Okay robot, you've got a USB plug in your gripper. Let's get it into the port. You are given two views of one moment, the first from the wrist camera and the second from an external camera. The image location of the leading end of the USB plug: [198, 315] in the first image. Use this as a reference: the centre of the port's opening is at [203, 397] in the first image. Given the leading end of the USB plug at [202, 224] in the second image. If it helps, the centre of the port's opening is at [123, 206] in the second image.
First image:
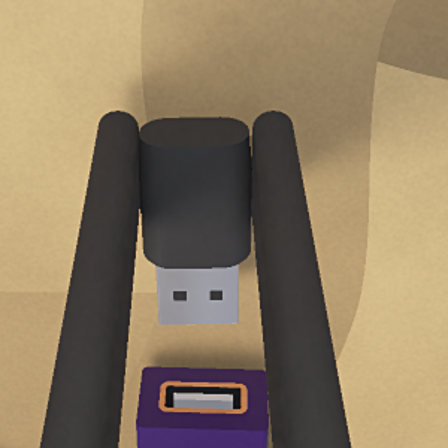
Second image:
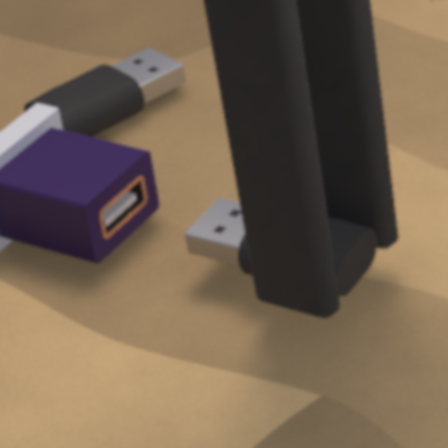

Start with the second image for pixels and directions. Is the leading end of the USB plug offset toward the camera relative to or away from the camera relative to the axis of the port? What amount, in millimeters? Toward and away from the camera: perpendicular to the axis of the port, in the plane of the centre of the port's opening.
0.6 mm away
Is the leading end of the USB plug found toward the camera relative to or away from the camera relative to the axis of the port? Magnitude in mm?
0.6 mm away
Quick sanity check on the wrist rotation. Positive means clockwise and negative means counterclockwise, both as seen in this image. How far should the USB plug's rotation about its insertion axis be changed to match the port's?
2°
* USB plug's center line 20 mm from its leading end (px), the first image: [196, 206]
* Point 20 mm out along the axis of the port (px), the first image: [203, 301]
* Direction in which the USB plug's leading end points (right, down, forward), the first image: [0.02, 0.86, 0.51]
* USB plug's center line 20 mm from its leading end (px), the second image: [297, 247]
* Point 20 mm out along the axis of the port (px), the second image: [213, 230]
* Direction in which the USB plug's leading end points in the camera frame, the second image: [-0.88, -0.21, 0.42]
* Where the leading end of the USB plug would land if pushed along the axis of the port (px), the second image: [126, 205]
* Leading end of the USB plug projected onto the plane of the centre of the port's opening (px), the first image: [198, 397]
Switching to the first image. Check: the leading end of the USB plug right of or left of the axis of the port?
Left
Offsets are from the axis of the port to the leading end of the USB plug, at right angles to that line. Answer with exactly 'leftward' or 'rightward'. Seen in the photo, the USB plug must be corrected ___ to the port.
rightward
